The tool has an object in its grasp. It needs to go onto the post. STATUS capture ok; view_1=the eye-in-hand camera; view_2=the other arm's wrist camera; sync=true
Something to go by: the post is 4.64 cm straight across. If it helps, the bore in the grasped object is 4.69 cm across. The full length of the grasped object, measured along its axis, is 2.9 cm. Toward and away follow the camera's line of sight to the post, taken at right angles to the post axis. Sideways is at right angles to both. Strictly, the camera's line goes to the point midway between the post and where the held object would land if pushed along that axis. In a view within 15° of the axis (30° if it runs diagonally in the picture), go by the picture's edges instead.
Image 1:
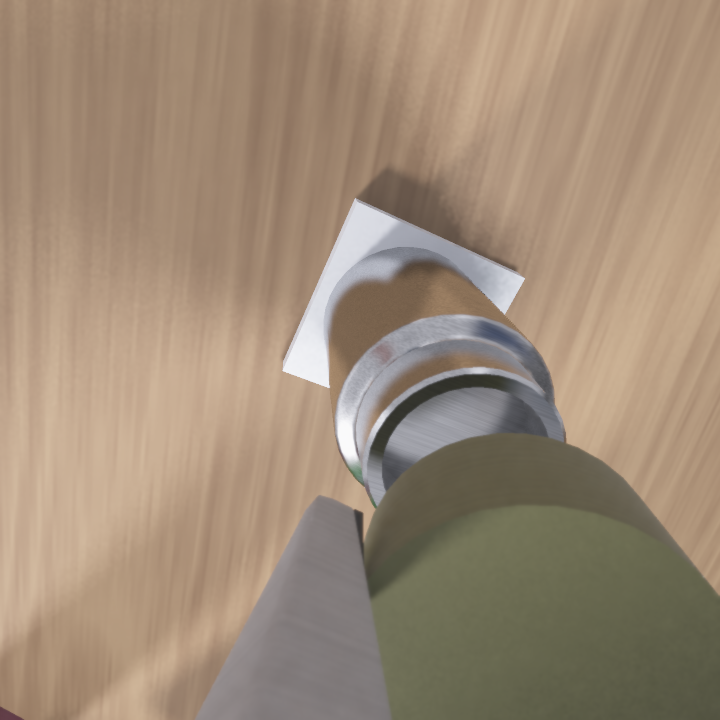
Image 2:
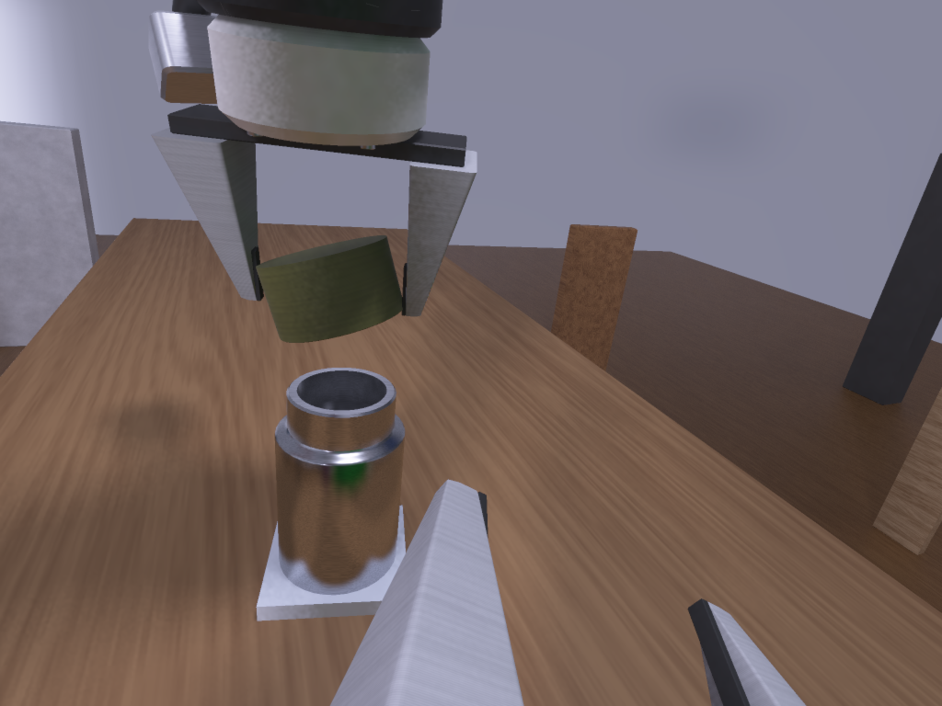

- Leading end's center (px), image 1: [508, 573]
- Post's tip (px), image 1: [466, 464]
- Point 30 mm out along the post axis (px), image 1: [510, 559]
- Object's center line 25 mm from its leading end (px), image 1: [529, 673]
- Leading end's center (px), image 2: [343, 320]
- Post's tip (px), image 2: [342, 389]
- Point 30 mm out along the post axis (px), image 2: [344, 324]
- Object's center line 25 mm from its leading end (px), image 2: [325, 260]
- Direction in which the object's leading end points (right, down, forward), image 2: [0.20, 0.93, 0.32]
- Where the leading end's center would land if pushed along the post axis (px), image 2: [341, 390]
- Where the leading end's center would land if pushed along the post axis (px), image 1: [462, 469]
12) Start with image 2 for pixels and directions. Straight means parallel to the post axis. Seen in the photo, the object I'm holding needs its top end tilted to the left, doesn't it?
No
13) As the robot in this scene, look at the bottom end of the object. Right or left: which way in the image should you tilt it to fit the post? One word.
left
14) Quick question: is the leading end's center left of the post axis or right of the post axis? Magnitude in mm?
0 mm
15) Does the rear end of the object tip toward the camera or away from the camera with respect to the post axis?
Away
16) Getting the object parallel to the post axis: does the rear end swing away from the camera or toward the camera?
Toward
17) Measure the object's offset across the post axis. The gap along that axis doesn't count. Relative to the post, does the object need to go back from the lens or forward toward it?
Back from the lens, 2 mm.
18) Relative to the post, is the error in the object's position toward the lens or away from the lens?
Toward the lens
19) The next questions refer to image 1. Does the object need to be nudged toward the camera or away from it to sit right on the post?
Toward it
